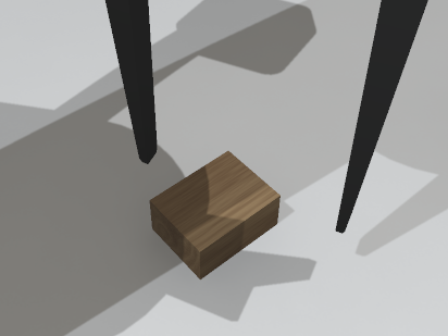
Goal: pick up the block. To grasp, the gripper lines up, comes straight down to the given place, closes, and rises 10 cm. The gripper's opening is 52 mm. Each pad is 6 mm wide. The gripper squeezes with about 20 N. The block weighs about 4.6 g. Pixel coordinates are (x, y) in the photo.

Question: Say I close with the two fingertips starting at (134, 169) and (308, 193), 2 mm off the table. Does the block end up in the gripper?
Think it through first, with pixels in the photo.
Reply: Way in: clear.
The fingers overlap it by 11 mm from their tips.
They only catch its edge, so the first finger pushes it aside.
Answer: No
